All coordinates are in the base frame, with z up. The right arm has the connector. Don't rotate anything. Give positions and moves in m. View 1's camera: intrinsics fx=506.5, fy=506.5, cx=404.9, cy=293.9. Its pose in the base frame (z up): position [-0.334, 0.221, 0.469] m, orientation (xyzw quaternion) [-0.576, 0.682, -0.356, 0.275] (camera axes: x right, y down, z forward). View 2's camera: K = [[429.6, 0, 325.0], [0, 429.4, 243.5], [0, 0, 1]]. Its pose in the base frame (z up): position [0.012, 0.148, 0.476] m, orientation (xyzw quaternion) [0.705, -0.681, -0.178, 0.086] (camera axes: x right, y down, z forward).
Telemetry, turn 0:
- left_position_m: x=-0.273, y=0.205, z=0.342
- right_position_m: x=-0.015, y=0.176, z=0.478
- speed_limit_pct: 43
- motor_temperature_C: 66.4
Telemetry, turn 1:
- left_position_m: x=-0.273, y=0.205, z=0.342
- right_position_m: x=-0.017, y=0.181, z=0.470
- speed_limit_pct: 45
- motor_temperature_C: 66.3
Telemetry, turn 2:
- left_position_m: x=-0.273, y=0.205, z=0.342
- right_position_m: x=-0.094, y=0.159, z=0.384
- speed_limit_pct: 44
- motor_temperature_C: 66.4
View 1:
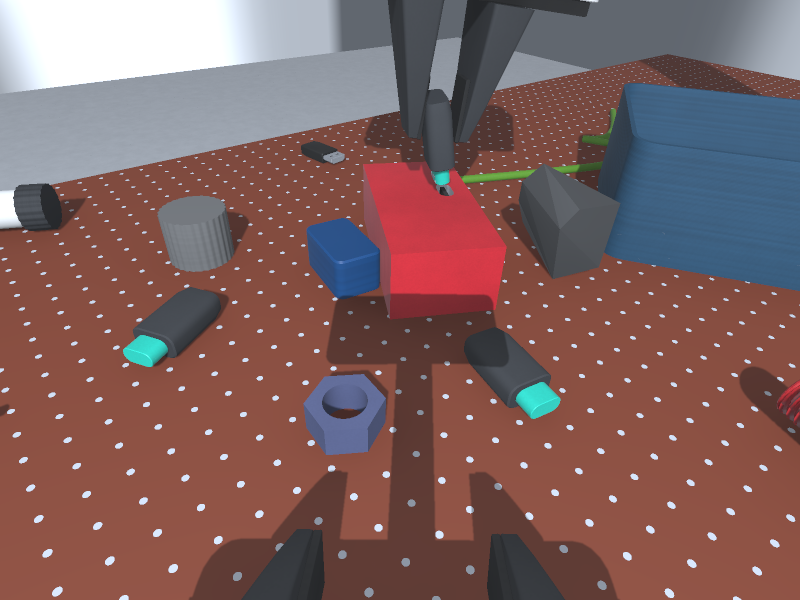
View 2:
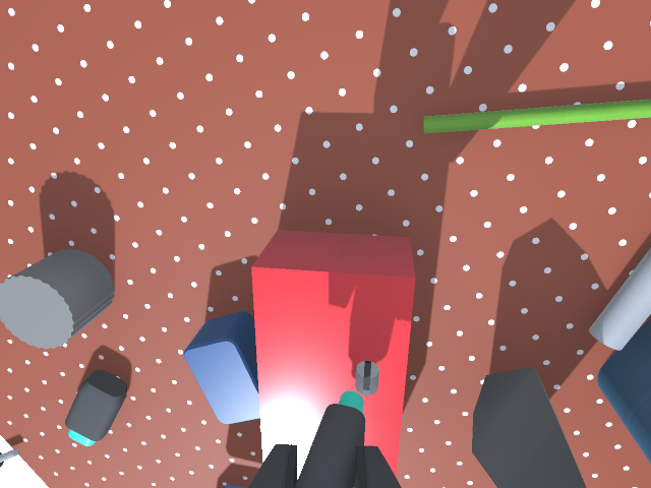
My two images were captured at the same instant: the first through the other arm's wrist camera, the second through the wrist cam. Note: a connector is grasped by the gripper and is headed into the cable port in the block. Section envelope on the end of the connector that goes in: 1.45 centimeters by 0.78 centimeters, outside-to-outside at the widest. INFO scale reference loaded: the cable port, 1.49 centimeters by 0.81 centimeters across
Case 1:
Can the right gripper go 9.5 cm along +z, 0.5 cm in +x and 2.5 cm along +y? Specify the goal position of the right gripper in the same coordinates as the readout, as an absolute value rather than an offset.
x=-0.089, y=0.184, z=0.479
